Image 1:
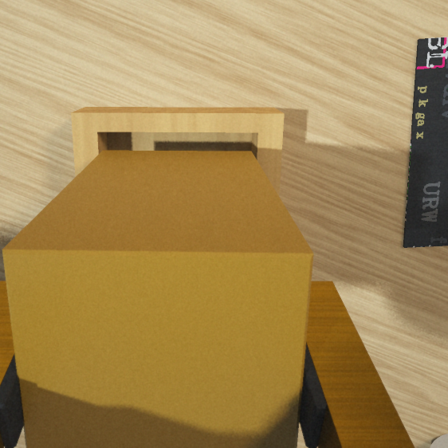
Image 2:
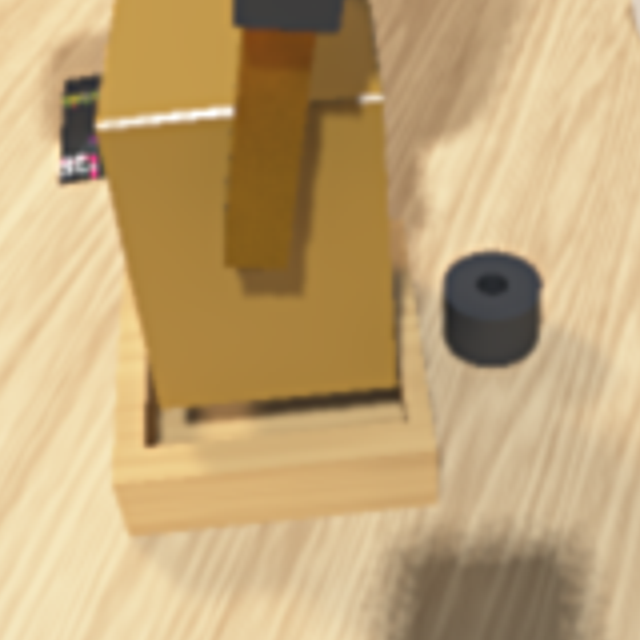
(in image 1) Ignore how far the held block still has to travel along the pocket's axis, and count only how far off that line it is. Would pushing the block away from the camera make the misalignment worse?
Yes
